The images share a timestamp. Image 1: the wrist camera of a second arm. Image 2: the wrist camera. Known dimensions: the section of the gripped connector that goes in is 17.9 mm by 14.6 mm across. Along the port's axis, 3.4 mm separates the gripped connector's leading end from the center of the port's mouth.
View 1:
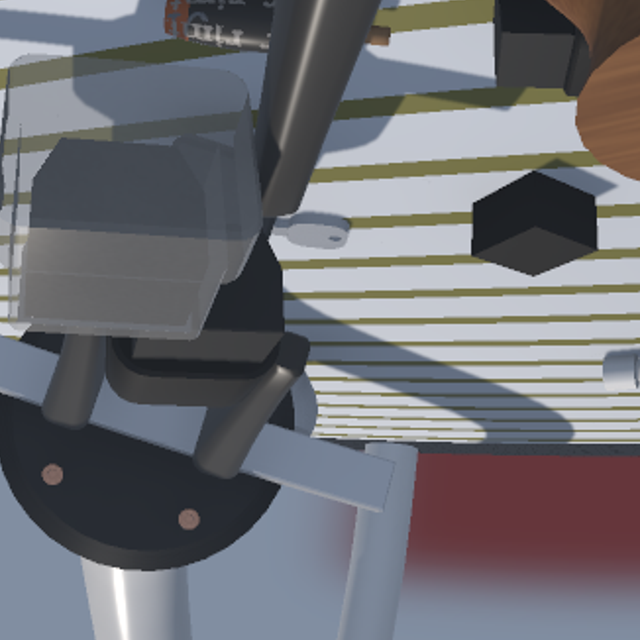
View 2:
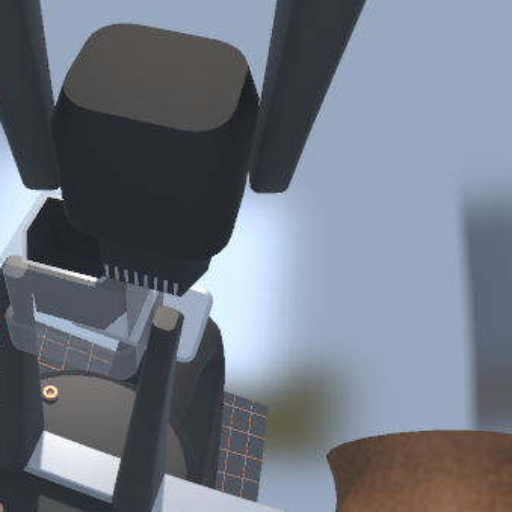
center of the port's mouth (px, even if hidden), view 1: (105, 265)
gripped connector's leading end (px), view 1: (213, 274)
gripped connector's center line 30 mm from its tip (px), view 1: (182, 344)
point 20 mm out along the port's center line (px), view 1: (91, 339)
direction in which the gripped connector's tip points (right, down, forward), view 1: [0.07, -0.40, -0.91]
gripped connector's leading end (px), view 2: (155, 249)
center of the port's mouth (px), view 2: (79, 237)
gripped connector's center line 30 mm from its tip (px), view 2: (156, 115)
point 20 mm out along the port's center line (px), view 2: (70, 143)
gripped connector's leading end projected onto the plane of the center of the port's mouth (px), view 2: (155, 263)
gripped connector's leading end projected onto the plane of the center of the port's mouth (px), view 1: (219, 260)

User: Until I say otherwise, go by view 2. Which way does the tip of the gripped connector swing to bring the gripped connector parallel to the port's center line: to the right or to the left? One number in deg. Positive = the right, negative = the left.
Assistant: -1

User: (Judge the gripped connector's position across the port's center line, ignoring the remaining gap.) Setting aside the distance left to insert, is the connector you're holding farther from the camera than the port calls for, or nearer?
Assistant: Nearer

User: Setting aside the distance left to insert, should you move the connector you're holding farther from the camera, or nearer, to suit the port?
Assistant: Farther

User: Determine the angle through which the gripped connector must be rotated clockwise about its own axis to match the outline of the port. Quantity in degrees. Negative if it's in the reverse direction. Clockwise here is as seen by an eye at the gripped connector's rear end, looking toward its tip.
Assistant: 1

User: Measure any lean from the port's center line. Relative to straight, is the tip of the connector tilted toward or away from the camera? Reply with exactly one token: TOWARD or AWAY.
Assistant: AWAY

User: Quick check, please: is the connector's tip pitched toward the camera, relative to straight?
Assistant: No
